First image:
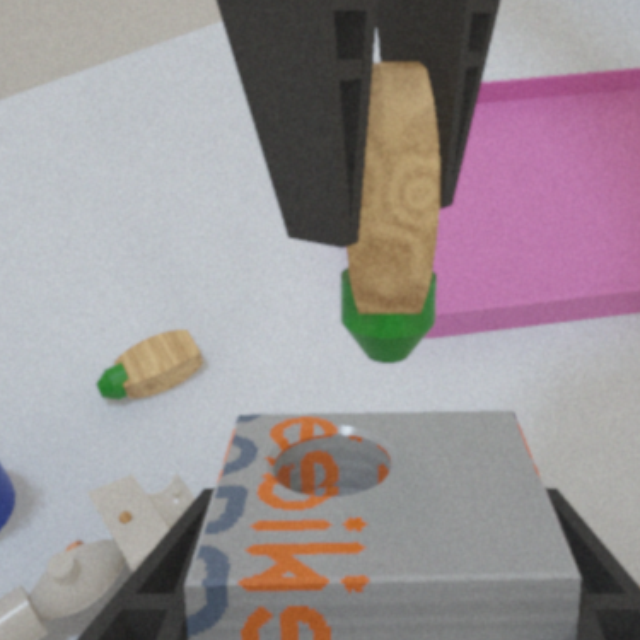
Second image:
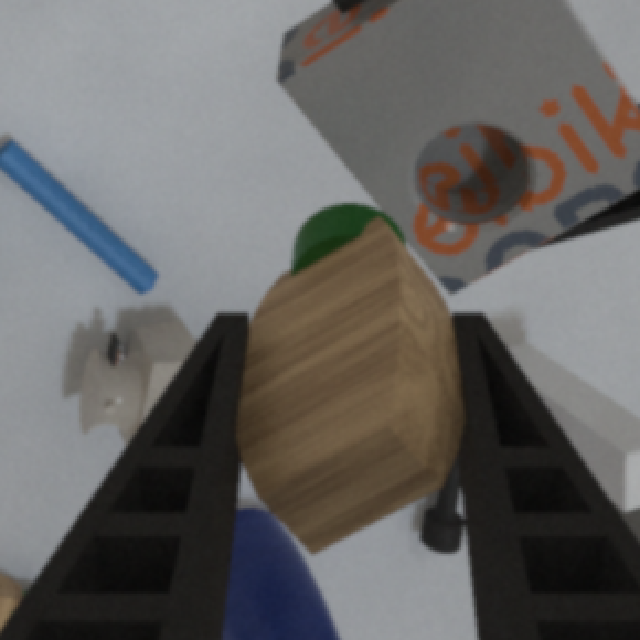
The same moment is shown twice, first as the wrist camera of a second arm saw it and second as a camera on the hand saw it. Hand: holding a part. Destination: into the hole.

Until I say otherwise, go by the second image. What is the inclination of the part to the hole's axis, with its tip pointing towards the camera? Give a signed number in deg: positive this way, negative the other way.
-1

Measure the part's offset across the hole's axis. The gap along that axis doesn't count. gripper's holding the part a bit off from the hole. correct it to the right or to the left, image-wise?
to the right
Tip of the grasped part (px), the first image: (387, 354)
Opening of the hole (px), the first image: (332, 458)
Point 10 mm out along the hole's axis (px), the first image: (331, 389)
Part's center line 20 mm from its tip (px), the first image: (389, 223)
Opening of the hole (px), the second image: (472, 178)
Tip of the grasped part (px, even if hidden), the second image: (350, 227)
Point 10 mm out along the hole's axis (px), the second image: (481, 220)
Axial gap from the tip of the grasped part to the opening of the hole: 8.3 mm
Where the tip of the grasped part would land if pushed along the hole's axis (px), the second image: (350, 191)
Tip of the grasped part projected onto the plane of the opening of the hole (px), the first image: (387, 405)

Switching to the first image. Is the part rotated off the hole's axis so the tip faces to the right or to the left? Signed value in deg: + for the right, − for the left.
-1
